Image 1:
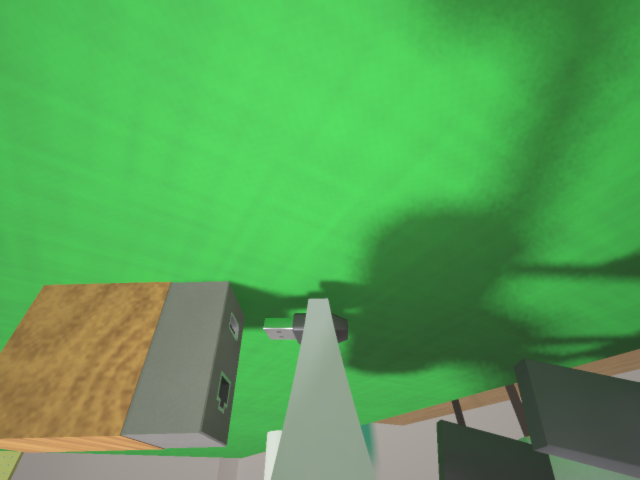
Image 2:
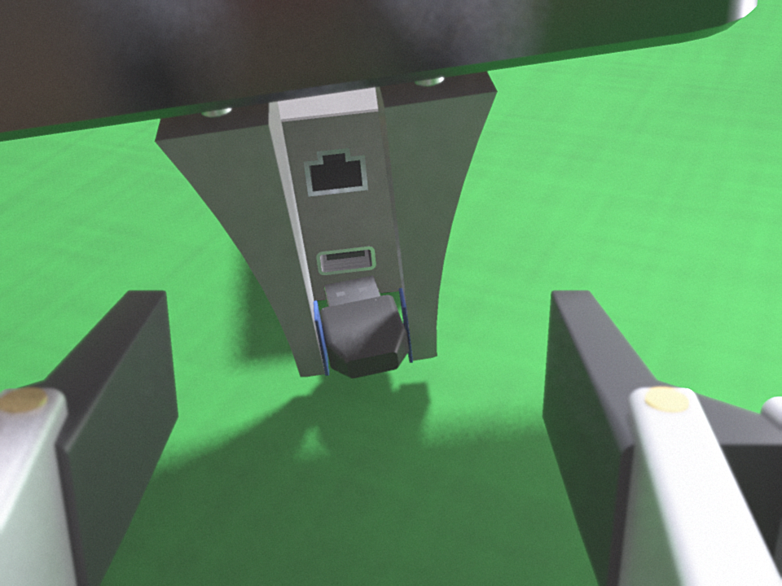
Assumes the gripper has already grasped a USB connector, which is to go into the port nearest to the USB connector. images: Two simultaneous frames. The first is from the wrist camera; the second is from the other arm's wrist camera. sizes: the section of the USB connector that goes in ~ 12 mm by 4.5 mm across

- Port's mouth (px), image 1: [234, 326]
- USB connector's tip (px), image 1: [267, 328]
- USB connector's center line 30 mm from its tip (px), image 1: [341, 329]
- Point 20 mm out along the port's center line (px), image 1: [283, 325]
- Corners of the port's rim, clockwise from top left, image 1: [231, 313], [238, 327], [236, 339], [229, 326]
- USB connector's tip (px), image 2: [349, 287]
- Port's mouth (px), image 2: [346, 260]
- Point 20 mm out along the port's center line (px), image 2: [351, 307]
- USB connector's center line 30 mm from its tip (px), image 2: [371, 358]
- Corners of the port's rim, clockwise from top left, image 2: [319, 255], [370, 249], [372, 266], [322, 272]
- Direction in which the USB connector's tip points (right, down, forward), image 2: [-0.19, -0.49, 0.85]
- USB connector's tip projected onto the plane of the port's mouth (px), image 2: [346, 256]
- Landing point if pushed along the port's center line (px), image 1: [233, 329]
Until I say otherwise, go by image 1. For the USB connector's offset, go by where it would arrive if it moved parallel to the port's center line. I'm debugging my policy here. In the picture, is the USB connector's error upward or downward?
Downward
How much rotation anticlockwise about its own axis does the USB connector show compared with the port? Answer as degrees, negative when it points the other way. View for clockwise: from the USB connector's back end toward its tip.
2
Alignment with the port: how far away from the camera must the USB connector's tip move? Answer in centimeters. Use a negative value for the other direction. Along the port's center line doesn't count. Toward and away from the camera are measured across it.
0.1
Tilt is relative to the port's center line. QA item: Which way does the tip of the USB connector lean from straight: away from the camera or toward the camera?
The tip leans 7° away from the camera.
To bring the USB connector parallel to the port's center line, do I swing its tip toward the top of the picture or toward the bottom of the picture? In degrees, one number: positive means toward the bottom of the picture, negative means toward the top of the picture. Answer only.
2
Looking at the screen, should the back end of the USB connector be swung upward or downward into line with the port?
upward
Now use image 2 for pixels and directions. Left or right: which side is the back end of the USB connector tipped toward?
Right
